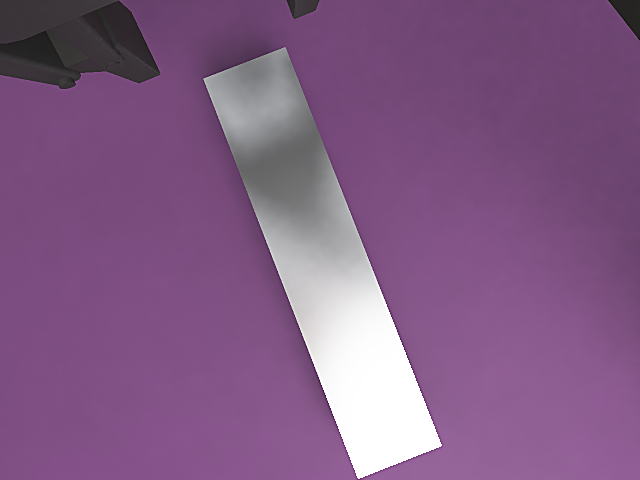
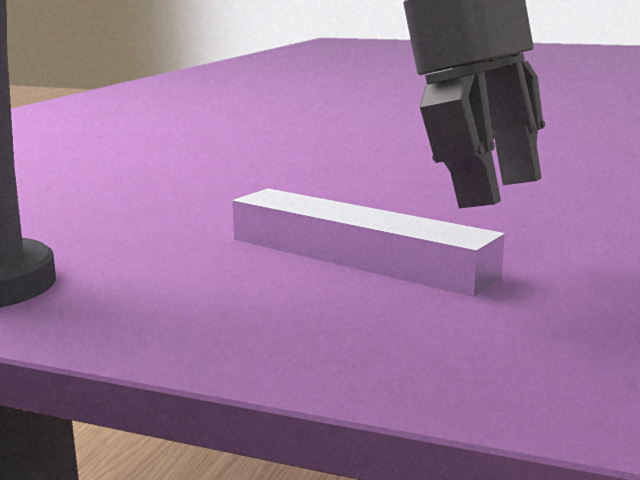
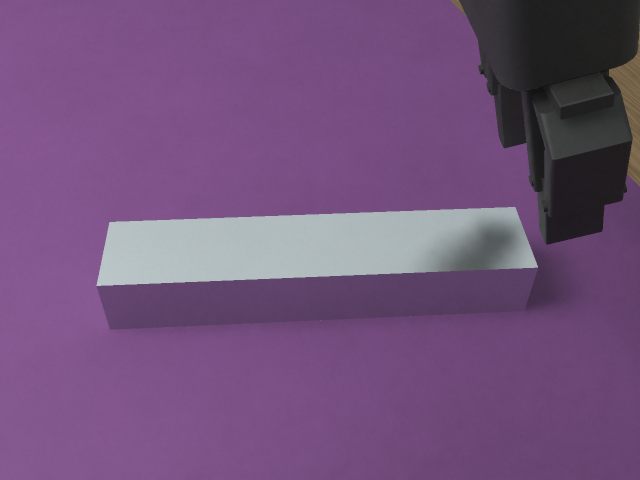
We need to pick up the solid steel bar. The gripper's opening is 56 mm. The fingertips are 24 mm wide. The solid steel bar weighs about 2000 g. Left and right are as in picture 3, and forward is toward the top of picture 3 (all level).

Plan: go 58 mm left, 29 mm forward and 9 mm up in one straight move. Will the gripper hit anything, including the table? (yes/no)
no
